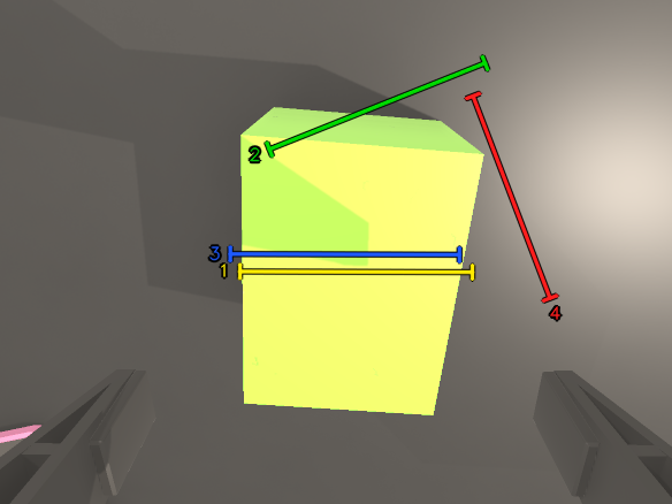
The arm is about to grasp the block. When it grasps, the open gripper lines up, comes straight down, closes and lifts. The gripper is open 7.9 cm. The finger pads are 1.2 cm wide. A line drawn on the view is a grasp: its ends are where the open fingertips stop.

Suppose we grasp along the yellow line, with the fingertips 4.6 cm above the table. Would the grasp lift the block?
Yes.
